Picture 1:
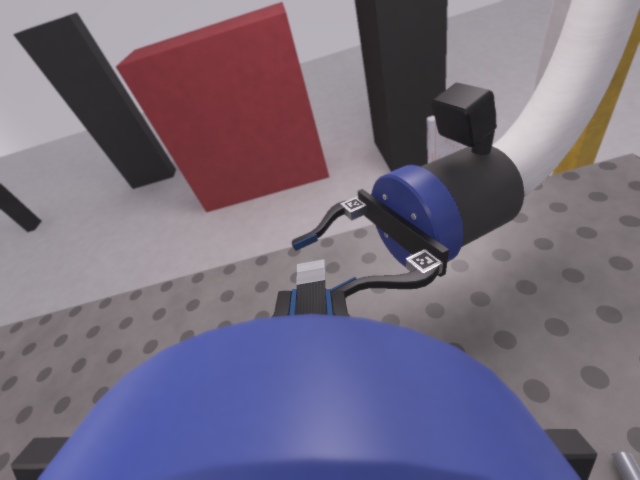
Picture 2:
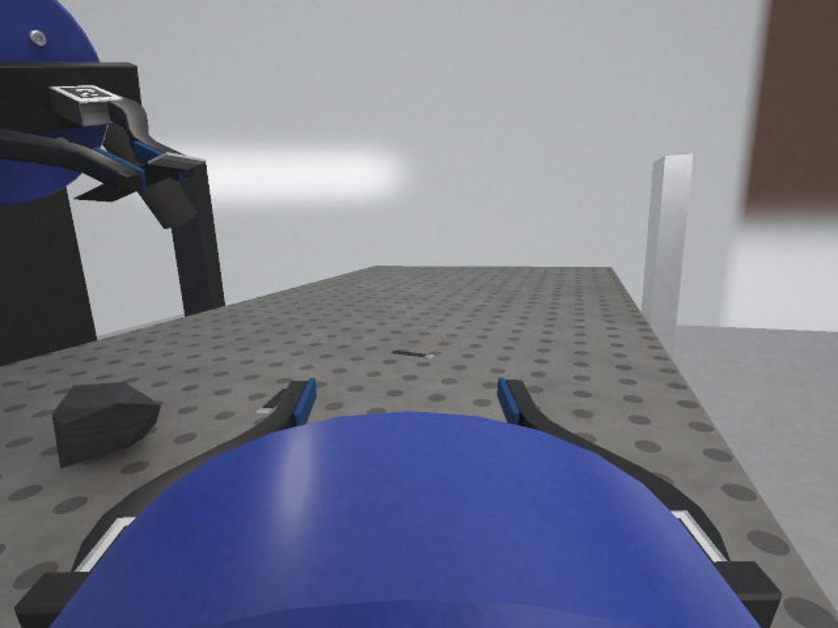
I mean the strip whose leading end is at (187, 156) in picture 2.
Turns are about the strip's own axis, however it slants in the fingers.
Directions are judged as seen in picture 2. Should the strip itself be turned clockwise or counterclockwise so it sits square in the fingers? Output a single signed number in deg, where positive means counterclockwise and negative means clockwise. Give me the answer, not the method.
19
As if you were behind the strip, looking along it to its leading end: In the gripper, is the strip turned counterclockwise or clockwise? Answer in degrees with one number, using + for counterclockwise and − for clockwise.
19
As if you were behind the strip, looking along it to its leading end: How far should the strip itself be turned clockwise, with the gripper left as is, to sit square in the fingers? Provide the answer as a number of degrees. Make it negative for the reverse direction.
19
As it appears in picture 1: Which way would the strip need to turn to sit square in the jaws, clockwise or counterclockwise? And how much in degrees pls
19° clockwise
